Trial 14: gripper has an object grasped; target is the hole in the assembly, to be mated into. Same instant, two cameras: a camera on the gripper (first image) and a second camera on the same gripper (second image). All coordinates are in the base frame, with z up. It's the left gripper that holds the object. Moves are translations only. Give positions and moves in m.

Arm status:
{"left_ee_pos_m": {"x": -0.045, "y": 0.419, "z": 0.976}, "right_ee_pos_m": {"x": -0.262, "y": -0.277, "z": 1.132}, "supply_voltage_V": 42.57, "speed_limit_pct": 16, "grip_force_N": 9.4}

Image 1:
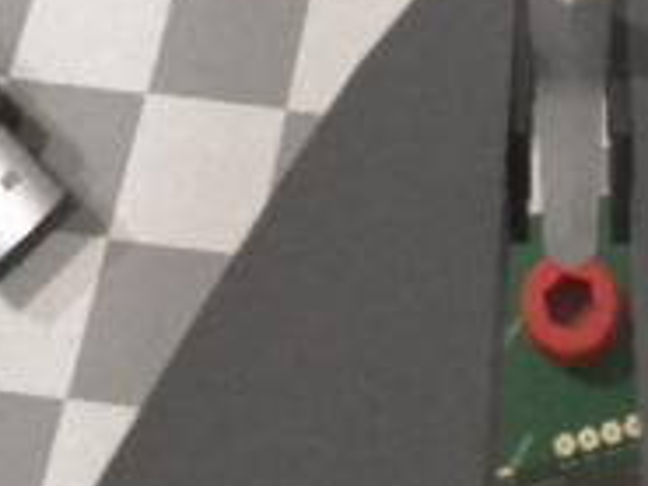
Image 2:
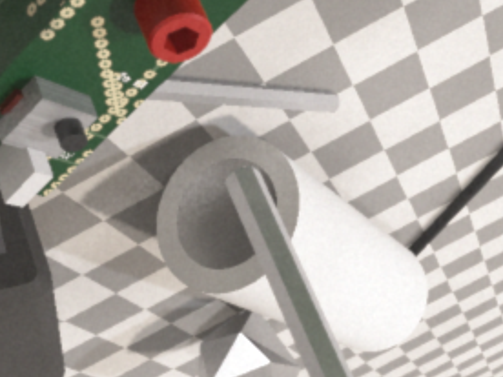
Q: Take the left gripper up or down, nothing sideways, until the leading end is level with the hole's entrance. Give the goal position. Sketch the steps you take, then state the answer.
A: Now at {"x": -0.045, "y": 0.419, "z": 0.976}
Move by {"x": 0.000, "y": 0.000, "z": -0.022}
x: -0.045 + 0.000 = -0.045
y: 0.419 + 0.000 = 0.419
z: 0.976 - 0.022 = 0.954
So: {"x": -0.045, "y": 0.419, "z": 0.954}
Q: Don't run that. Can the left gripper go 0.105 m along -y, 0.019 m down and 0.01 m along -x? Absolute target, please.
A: {"x": -0.055, "y": 0.314, "z": 0.957}
